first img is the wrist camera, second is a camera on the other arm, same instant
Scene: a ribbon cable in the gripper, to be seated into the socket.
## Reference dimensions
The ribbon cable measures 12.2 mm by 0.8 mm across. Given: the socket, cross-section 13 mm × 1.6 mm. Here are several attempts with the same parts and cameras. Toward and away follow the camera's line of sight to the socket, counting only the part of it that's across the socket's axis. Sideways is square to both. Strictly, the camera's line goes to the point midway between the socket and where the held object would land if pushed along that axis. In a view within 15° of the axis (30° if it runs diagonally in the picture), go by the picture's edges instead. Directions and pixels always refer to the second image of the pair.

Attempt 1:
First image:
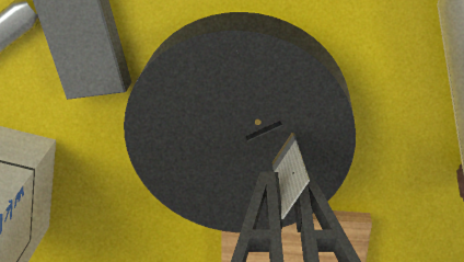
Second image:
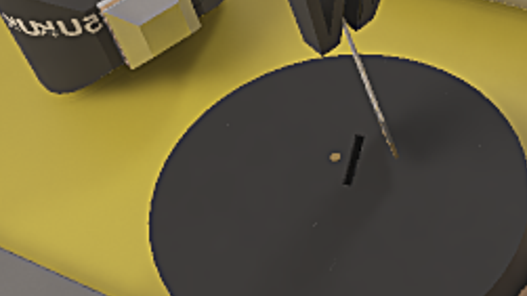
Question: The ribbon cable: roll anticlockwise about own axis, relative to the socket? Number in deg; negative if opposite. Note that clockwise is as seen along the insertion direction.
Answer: 29

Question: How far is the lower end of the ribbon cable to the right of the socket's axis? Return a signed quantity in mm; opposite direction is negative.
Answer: 8.0
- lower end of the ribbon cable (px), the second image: [389, 142]
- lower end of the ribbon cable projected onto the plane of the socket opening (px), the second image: [391, 149]
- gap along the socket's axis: 2.5 mm

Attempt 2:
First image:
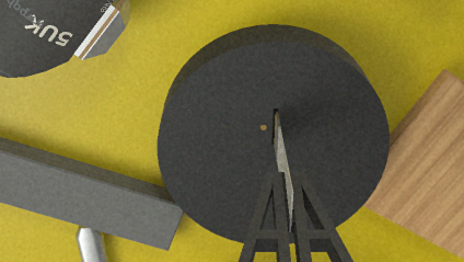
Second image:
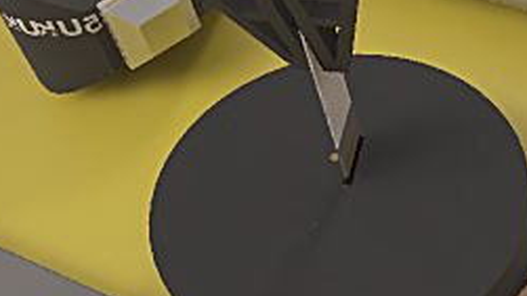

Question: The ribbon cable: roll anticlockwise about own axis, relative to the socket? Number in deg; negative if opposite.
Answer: 0

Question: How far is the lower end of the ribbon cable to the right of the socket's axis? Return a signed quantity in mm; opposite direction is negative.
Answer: 0.0
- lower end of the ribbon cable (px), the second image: [352, 154]
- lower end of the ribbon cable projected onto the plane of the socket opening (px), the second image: [354, 159]
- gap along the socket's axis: 1.8 mm

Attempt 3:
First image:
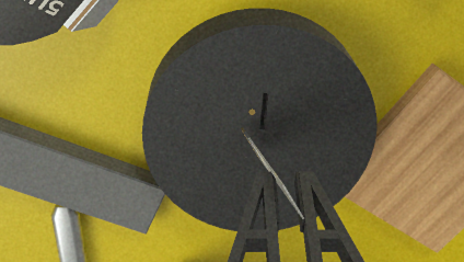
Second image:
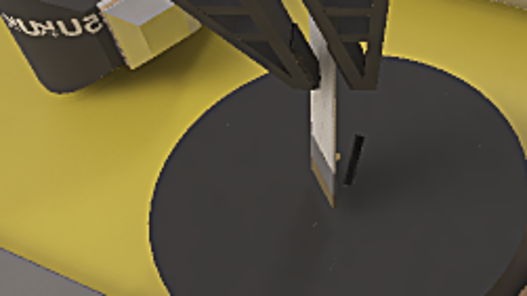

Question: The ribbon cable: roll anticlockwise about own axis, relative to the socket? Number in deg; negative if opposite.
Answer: 33

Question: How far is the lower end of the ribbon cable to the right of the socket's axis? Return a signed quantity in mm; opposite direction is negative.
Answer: -7.6
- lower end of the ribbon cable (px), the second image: [323, 187]
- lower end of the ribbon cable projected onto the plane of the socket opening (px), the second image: [326, 196]
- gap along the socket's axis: 2.9 mm

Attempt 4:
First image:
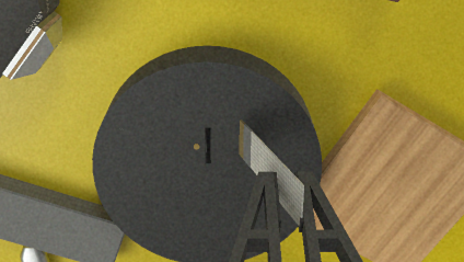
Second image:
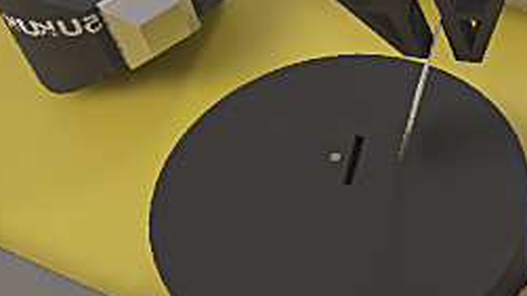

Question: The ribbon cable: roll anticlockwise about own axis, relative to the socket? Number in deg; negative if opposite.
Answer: 0

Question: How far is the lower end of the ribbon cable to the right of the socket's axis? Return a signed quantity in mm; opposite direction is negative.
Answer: 11.5
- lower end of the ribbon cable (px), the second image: [405, 137]
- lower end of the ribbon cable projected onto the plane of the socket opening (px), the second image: [408, 145]
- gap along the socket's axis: 2.9 mm

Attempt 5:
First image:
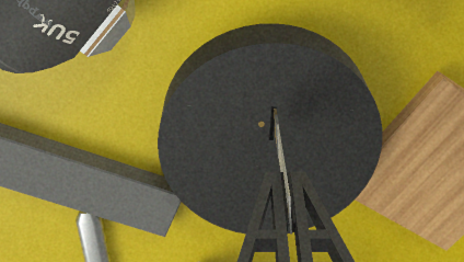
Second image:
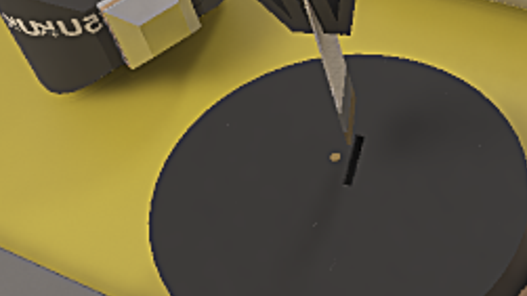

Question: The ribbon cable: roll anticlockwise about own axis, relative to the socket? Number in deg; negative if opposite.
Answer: 7

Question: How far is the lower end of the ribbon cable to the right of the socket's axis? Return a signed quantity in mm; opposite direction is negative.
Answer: 1.7
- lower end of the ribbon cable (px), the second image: [351, 121]
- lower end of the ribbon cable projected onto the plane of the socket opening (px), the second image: [358, 144]
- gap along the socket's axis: 7.8 mm
